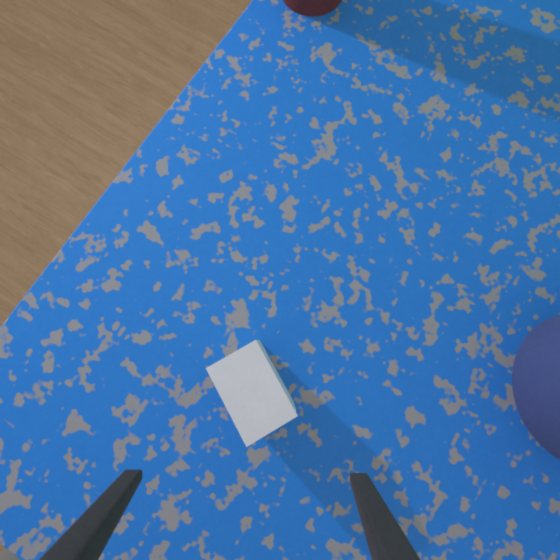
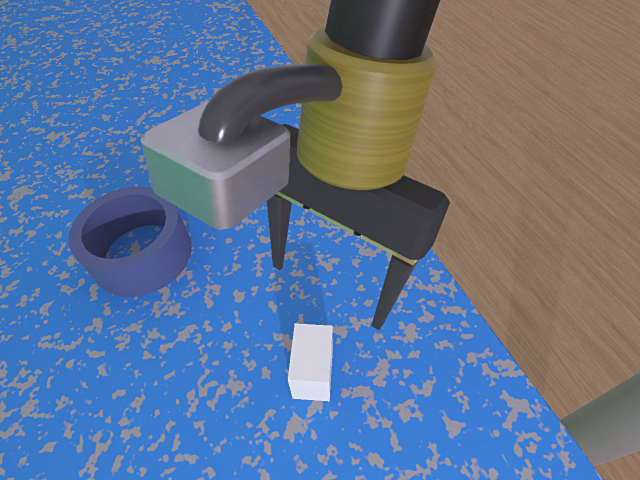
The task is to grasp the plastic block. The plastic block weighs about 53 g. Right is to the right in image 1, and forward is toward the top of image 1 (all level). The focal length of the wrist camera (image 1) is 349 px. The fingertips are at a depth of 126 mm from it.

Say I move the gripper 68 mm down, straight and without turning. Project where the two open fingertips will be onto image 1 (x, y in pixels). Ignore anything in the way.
[188, 429] and [324, 431]

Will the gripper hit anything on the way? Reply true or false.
false
